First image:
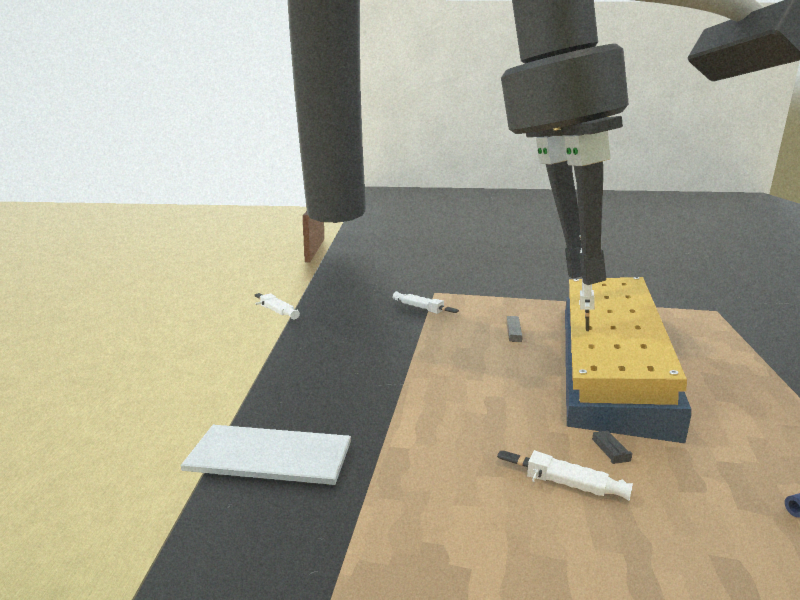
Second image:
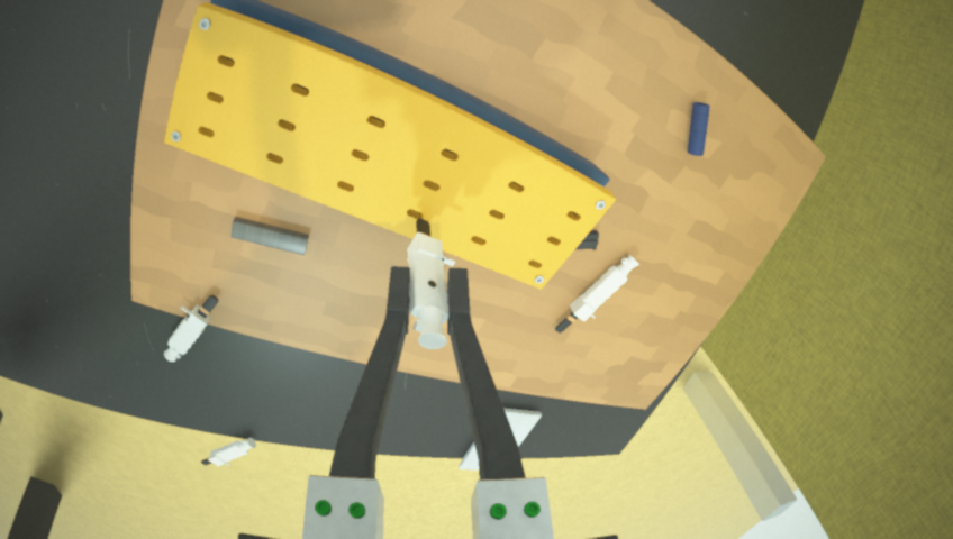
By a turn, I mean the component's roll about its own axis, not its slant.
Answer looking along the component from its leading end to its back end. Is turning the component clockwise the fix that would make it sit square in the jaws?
yes

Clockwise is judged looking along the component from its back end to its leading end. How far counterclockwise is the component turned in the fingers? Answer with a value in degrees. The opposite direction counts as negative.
-26

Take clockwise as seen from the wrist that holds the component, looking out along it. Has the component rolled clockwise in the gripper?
yes
